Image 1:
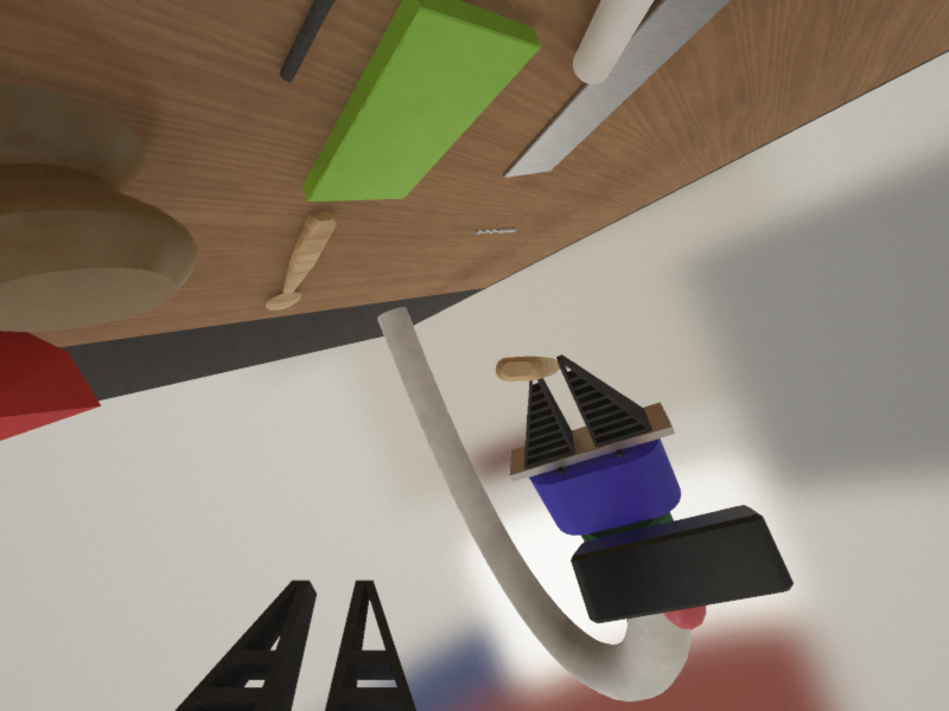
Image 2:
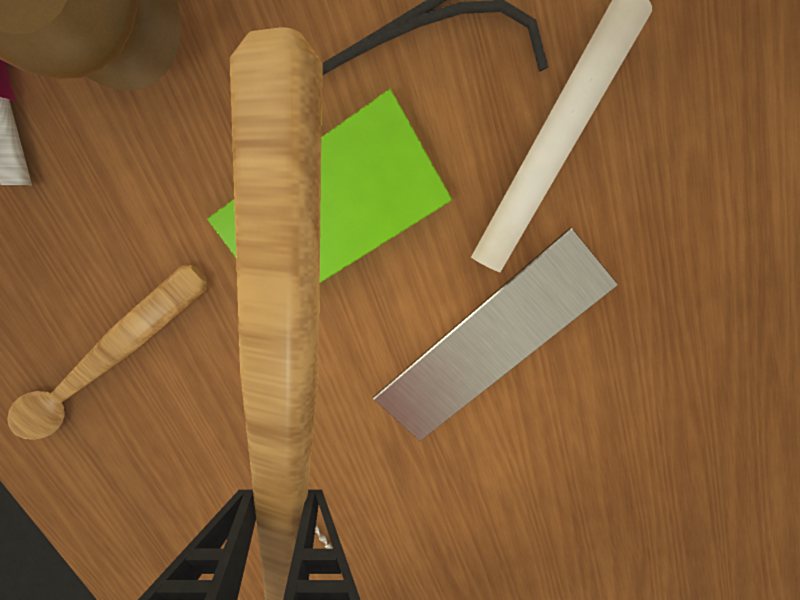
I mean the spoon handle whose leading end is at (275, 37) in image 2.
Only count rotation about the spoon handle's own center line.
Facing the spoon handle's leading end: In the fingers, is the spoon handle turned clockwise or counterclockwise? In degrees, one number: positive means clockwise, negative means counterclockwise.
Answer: 18
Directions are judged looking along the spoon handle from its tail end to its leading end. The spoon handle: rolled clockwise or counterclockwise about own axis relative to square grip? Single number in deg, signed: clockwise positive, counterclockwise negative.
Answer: -18
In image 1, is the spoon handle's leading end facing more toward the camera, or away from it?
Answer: toward
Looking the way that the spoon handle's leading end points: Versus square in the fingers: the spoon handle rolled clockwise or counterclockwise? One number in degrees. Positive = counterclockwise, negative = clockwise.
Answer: 18
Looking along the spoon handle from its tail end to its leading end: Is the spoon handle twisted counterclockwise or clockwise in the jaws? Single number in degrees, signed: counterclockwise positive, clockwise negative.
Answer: 18
